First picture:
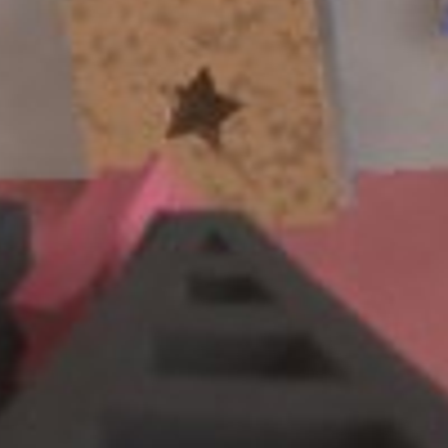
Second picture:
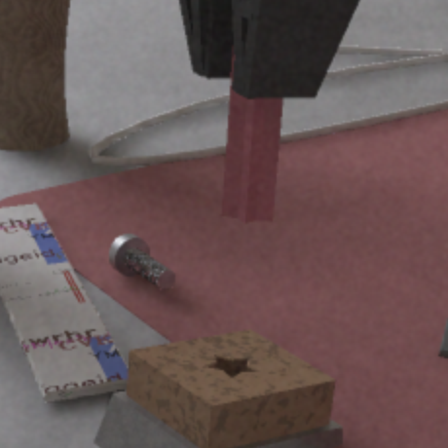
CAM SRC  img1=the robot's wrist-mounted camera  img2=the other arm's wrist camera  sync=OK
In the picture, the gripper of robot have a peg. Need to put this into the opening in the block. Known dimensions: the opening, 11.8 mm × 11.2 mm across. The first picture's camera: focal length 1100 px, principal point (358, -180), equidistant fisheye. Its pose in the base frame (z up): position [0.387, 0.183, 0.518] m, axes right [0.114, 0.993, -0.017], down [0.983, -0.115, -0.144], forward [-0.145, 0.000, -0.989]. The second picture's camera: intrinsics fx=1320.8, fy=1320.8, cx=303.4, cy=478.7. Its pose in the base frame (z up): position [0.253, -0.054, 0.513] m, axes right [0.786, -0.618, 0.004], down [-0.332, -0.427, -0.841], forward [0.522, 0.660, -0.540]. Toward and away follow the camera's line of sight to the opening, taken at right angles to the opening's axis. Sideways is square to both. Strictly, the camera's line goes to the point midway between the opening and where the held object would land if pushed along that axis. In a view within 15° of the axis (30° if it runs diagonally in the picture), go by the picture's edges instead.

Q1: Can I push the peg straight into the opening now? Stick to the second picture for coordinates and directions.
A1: No. Twist the peg 7 deg counterclockwise, as seen from its tail end. Then guide it straight in.

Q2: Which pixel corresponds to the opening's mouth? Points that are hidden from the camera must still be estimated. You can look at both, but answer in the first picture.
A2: (196, 110)

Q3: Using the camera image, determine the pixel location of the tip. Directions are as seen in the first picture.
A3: (149, 198)

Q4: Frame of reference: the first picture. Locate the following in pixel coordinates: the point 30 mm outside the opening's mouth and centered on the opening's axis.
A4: (155, 185)

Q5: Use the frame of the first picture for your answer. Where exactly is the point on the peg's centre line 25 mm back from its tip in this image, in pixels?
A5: (97, 298)

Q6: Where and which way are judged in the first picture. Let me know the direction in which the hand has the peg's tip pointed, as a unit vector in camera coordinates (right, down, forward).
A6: [-0.02, 0.02, 1.00]

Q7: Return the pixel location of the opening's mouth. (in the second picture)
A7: (232, 365)

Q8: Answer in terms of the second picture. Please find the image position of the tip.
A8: (248, 216)

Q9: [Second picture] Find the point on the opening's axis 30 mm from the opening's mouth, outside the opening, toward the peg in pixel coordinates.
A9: (245, 233)

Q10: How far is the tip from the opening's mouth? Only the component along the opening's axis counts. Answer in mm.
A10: 33.8 mm

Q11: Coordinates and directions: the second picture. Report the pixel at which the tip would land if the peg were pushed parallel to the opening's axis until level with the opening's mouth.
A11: (232, 365)

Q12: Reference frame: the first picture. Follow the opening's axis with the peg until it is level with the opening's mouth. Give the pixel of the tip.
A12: (196, 111)
